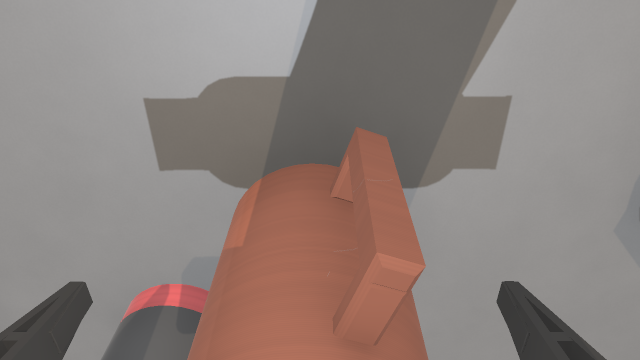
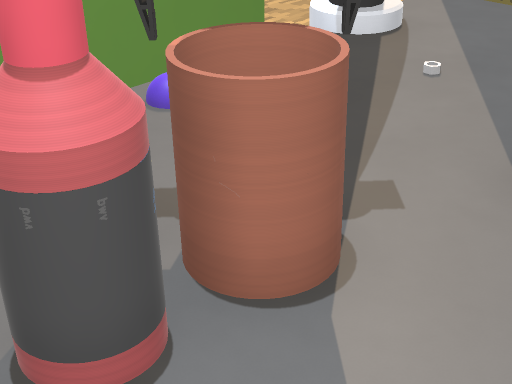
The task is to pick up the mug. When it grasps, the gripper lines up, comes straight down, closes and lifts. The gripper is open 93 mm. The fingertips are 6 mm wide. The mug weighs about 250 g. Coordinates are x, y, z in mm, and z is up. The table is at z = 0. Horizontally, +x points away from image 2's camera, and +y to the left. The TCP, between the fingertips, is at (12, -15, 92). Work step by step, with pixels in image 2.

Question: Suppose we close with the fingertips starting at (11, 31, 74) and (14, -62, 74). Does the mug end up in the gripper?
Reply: Open fingertips: (159, 72) and (341, 67)
Their height above the table: 74 mm
Way in: clear.
The fingers overlap it by 17 mm from their tips.
Width at the pads: 11 mm
Once gripped, the pads press on it head-on.
Weight: about 250 g
Center of mass: (263, 163), 53 mm horizontally from the middle of where it's gripped
The pads can hold that.
Answer: Yes
